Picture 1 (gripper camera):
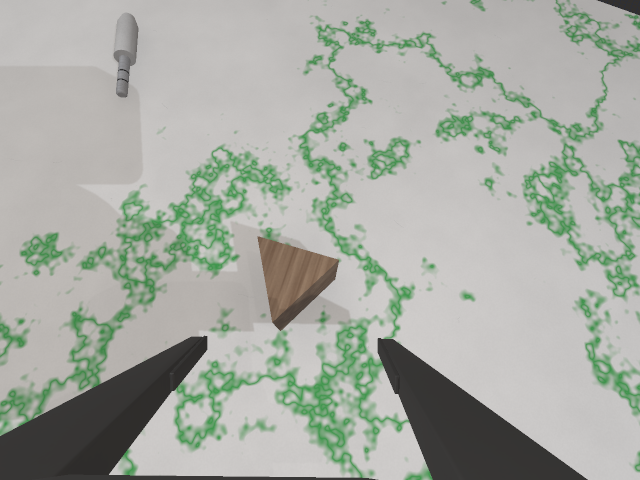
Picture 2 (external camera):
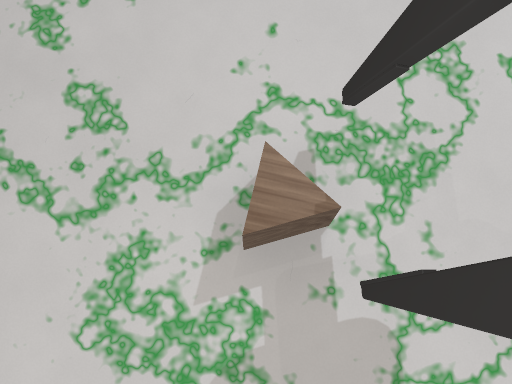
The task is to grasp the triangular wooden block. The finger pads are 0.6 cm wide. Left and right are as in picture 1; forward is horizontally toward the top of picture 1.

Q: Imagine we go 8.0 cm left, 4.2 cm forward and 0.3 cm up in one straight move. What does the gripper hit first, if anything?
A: The triangular wooden block
